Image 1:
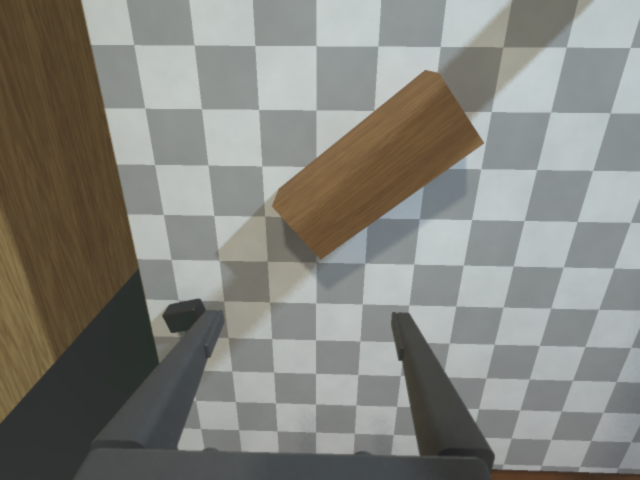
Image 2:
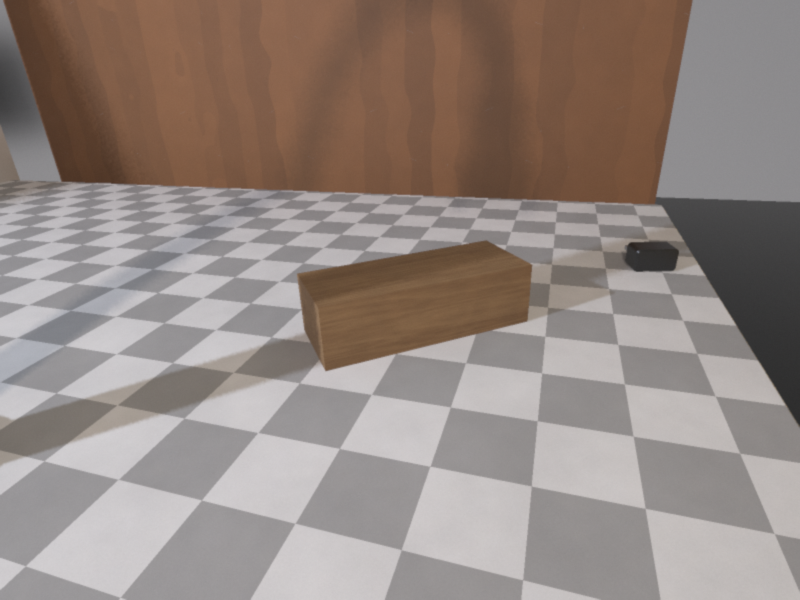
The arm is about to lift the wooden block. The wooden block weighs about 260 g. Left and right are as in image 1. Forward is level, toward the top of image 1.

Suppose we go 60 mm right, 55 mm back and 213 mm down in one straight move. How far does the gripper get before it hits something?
About 180 mm
